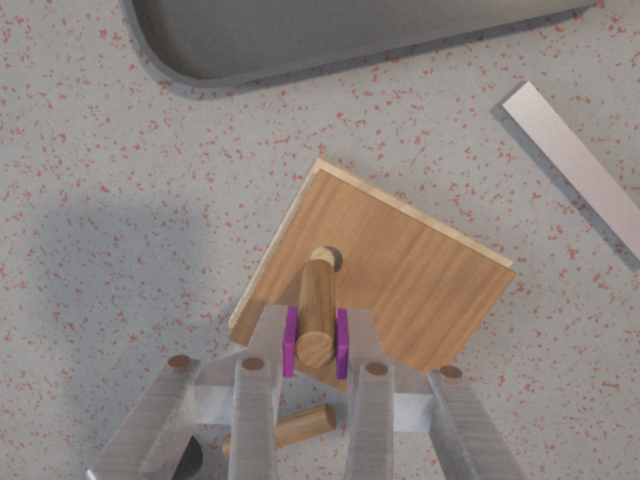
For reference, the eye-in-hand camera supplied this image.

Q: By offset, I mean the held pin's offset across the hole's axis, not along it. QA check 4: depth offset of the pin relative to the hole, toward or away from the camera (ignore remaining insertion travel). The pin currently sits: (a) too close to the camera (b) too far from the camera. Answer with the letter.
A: b

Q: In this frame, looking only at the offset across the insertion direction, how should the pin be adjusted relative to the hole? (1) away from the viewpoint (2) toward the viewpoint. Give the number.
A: 2

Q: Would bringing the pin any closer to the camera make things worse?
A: No

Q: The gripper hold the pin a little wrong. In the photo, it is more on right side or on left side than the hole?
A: Left side

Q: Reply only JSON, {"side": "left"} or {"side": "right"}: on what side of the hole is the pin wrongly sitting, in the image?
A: {"side": "left"}
